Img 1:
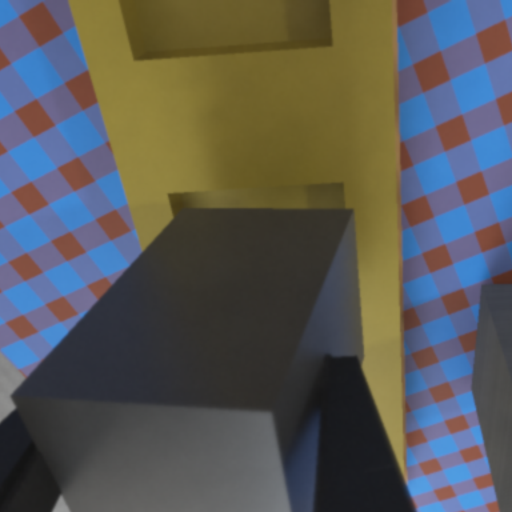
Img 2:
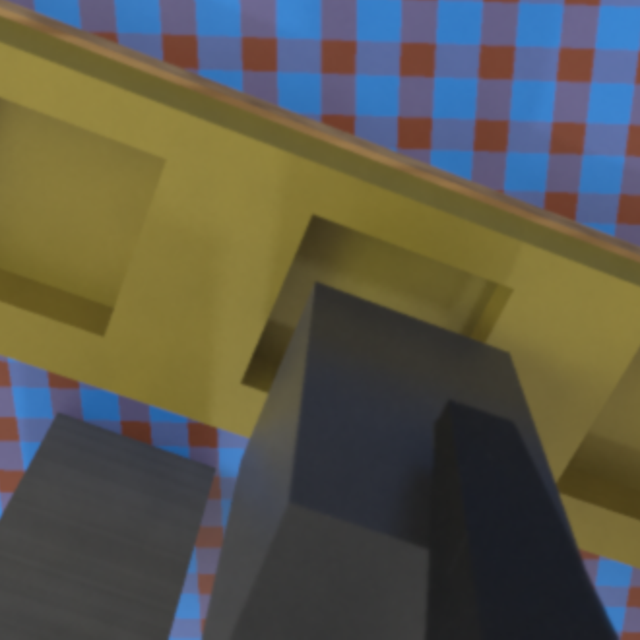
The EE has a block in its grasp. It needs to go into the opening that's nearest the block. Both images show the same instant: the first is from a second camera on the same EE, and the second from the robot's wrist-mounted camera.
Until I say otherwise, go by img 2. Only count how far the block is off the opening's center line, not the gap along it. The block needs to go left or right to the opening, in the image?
Left

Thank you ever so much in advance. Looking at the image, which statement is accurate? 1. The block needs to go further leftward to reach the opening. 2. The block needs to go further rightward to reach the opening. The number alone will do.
1

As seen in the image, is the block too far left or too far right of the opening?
Too far right

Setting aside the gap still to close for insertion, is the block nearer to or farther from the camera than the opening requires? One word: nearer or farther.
farther

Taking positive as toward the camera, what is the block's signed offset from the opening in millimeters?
-3.9 mm

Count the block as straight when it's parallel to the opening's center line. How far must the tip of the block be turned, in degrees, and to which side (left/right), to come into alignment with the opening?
3 degrees, right

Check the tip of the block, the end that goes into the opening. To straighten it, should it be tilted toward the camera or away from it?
Toward the camera
